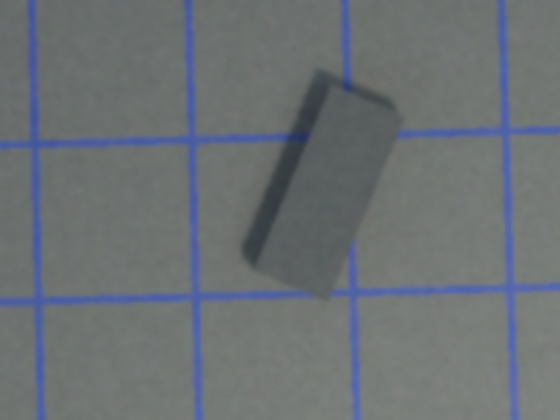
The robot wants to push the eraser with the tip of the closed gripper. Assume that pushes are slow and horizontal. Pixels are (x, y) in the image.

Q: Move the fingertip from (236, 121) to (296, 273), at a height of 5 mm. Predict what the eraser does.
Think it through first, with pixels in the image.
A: In the image, it goes mostly down.
The center of mass is at (329, 194).
The push's line passes left of the center of mass.
Pushing down, left of the center of mass, turns it counterclockwise.
Answer: It slides, and turns counterclockwise by about 30° (seen from above).
